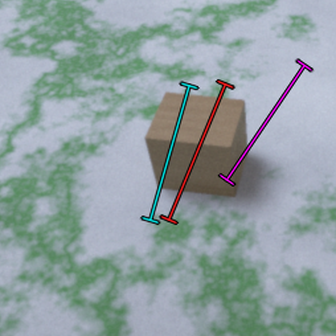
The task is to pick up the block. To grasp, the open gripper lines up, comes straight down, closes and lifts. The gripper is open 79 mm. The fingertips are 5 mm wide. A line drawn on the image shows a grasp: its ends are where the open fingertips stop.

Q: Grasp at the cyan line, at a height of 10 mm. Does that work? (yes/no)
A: yes
